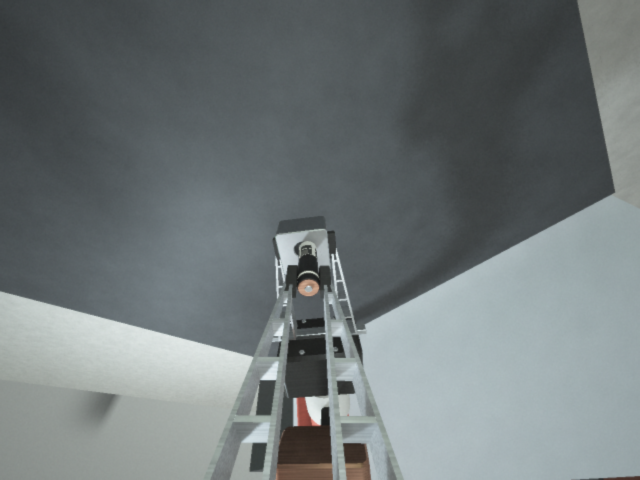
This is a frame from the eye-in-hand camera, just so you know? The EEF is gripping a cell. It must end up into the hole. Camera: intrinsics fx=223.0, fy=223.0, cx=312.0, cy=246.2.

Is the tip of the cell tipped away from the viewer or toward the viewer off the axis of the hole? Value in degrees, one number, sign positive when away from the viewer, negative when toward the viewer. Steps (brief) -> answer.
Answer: Tip at (307, 248)
50 mm back along its center line: (308, 288)
If it were straight, that would be at (306, 291)
The difference has a component of 3.1 px toward the viewer
At about 1.21 px/mm, that's 3.1 / 1.21 = 2.6 mm
Its back end leans asin(2.6 / 50) = 3° that way, so its tip points away from the viewer
Answer: 3

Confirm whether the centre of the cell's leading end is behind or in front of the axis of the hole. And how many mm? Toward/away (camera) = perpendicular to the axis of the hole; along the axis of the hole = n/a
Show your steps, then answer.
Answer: Tip at (307, 248), hole at (303, 249)
Gap along the axis ≈ 1.8 mm
Pushed straight in, it lands at (307, 247)
Its miss has a component of 2.6 px toward the viewer
Scale that way ≈ 1.03 px/mm
Offset = 2.6 / 1.03 = 2.5 mm
Answer: 2.5 mm in front

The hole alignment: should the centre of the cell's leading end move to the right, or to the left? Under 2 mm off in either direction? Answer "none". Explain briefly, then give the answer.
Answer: Tip at (307, 248), hole at (303, 249)
Gap along the axis ≈ 1.8 mm
Pushed straight in, it lands at (307, 247)
Its miss has a component of 4.4 px to the right
Scale that way ≈ 1.21 px/mm
Offset = 4.4 / 1.21 = 3.6 mm
Answer: Left
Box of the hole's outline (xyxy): [294, 242, 312, 257]
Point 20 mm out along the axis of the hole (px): (302, 264)
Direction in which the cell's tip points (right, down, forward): [-0.03, -0.48, 0.88]
